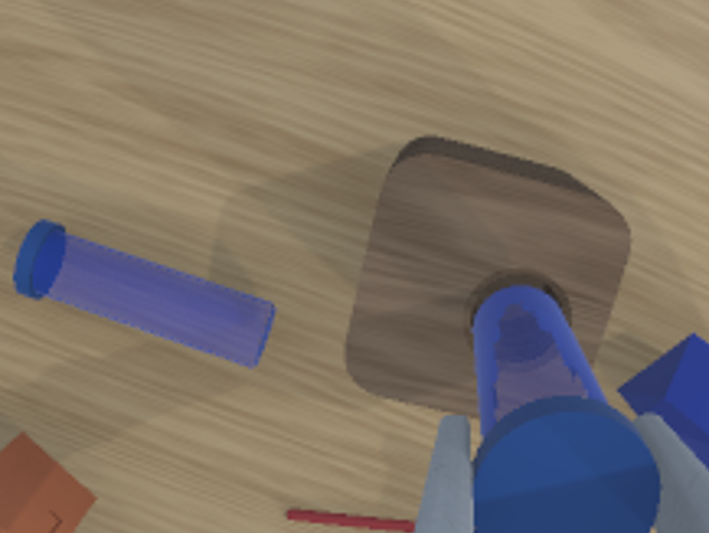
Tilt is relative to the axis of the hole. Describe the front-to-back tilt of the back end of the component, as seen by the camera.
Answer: Leaning toward the camera

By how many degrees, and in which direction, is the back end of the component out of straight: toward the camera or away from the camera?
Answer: 2°, toward the camera

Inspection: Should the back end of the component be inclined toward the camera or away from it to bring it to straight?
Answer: The back end should be inclined 2° away from the camera.
